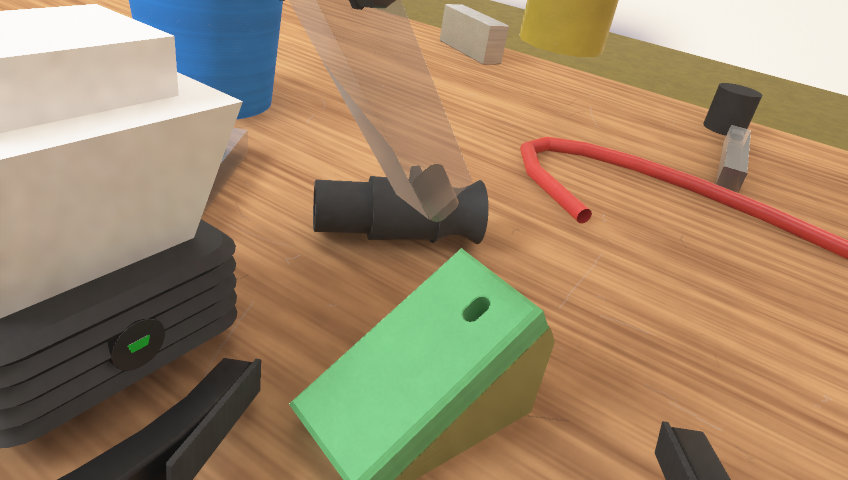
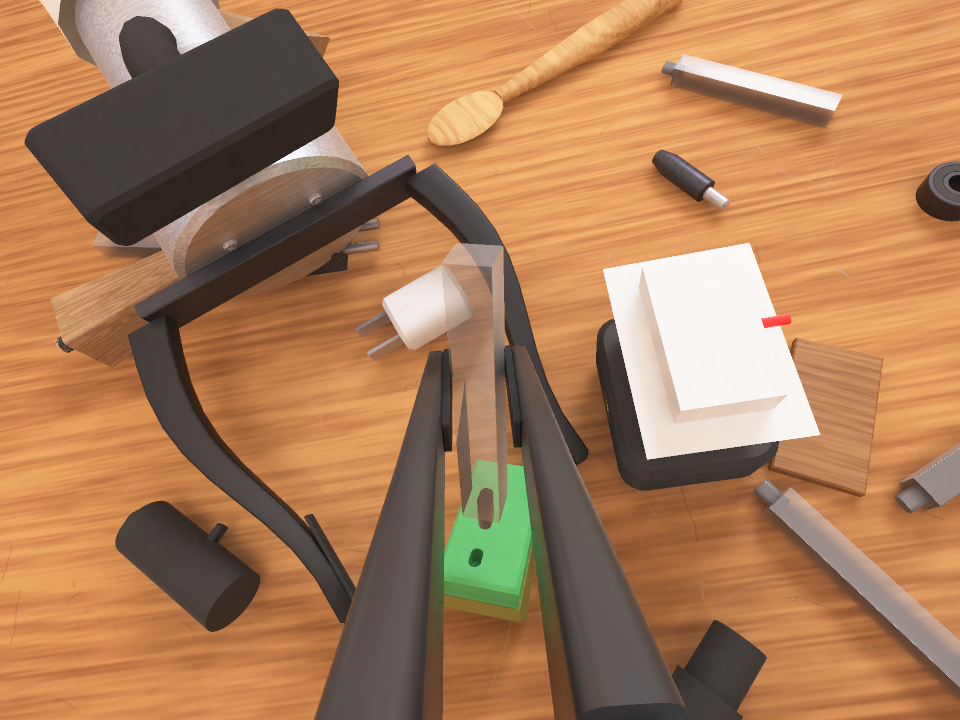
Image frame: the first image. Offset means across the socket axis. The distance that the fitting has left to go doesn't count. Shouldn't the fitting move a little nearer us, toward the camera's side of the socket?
Yes
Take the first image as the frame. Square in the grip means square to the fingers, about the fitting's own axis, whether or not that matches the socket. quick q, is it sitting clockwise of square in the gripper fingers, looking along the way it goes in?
yes
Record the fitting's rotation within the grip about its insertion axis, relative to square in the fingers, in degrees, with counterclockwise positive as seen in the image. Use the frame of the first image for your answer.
-16°
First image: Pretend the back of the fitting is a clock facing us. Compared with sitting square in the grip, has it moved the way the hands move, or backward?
It has moved the way the hands move, 16°.
